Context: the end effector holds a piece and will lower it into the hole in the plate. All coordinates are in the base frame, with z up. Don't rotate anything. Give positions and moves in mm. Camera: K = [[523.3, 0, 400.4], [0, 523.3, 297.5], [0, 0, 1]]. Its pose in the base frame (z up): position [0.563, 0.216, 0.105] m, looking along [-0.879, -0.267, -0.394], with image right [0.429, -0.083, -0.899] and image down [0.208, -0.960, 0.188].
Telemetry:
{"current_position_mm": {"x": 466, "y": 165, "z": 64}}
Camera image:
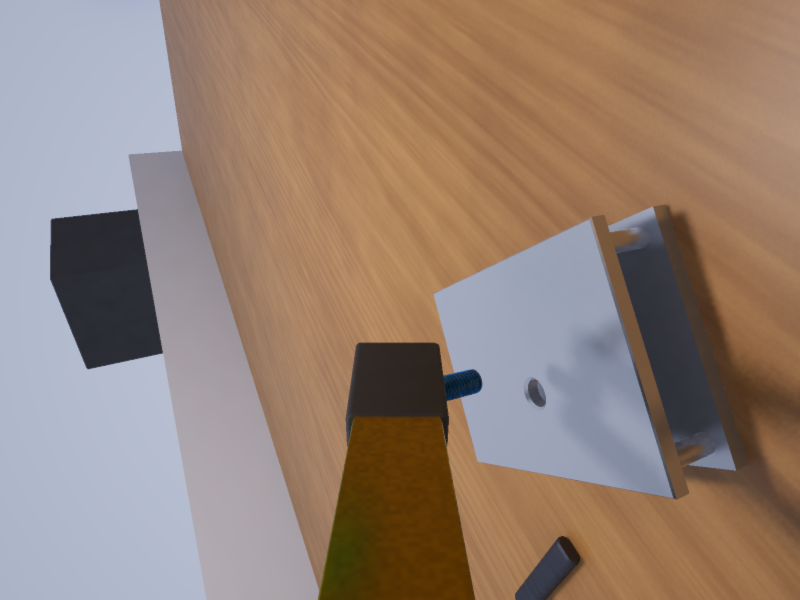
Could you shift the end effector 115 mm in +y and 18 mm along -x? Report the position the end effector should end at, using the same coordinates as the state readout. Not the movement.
{"x": 448, "y": 280, "z": 64}
